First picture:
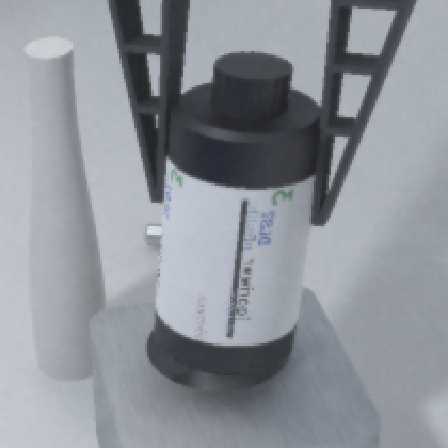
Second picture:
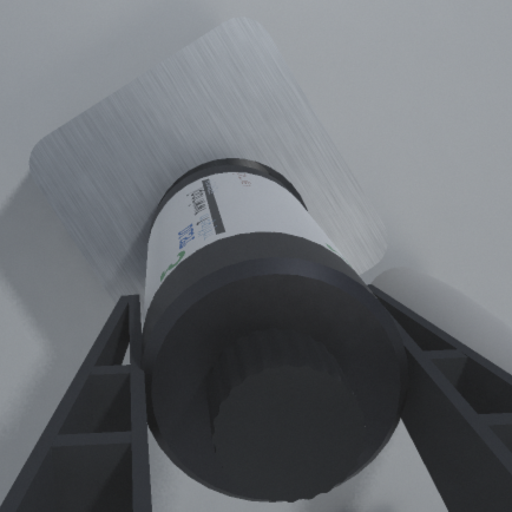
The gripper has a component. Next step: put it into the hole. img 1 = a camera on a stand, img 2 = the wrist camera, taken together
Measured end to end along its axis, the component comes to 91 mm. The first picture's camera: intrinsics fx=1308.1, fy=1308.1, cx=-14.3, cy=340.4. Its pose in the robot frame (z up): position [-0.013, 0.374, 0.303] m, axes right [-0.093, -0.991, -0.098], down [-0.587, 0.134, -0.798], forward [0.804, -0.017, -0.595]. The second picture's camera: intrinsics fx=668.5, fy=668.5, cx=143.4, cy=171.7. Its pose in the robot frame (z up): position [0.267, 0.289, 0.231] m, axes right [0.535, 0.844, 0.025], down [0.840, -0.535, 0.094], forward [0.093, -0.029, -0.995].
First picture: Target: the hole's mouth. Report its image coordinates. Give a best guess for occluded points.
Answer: [218, 346]

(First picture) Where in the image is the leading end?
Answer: [222, 340]

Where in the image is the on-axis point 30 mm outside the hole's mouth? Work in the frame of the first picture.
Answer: [218, 267]

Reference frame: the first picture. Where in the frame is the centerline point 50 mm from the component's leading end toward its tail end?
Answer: [238, 197]

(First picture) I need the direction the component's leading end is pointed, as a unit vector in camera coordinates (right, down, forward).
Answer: [0.00, 0.84, 0.54]

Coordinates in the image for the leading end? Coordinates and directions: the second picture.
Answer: [227, 241]

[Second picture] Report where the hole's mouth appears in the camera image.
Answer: [231, 238]

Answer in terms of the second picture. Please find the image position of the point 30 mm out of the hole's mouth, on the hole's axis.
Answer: [251, 263]

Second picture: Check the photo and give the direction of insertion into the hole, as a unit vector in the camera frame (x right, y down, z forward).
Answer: [-0.03, -0.09, 1.00]

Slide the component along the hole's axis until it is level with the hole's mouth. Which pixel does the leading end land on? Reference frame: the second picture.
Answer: [226, 239]

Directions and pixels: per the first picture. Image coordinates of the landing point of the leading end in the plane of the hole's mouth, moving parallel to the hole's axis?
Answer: [222, 346]

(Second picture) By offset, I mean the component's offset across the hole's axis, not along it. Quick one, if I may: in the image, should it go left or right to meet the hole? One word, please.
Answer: right

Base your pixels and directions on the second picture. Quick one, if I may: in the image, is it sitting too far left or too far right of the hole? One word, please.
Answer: left

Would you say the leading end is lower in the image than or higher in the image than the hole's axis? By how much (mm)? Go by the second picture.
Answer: Lower, 0.1 mm

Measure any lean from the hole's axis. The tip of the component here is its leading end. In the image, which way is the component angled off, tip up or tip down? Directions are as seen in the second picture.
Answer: Tip up

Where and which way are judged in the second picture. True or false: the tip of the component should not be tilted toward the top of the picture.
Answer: True

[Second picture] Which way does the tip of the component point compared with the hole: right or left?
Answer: Right

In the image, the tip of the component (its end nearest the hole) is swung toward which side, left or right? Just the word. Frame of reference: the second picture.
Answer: right

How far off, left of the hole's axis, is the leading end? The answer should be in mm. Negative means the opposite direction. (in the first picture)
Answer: -1.4

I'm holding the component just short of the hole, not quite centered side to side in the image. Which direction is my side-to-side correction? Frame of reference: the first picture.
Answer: Leftward.
